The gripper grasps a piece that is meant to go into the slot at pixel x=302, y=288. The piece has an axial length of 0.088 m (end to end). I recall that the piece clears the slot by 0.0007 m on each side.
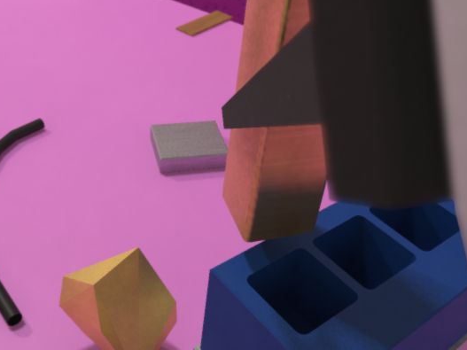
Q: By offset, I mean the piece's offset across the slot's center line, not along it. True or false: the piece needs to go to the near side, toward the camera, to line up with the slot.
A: True

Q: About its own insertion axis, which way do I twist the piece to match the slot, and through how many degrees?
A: Counterclockwise, through 21 degrees.

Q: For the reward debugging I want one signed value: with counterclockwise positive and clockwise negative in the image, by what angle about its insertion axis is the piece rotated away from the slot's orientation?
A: -21°

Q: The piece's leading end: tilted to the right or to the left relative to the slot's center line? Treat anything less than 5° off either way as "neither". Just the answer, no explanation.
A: neither

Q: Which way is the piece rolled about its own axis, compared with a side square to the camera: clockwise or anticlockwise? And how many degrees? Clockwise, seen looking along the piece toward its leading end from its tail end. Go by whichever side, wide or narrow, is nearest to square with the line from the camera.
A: 29° anticlockwise
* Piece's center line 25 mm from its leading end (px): [279, 143]
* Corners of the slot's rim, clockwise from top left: [243, 278], [301, 245], [361, 297], [302, 337]
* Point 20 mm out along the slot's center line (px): [316, 235]
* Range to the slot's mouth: 16.6 cm
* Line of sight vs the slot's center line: 42°
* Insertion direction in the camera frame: [-0.06, 0.81, 0.59]
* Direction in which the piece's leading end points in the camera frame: [-0.07, 0.81, 0.59]
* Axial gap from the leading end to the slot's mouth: 8 mm
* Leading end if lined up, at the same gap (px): [307, 267]
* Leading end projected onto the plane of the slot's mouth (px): [262, 233]
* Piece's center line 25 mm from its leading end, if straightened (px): [279, 143]
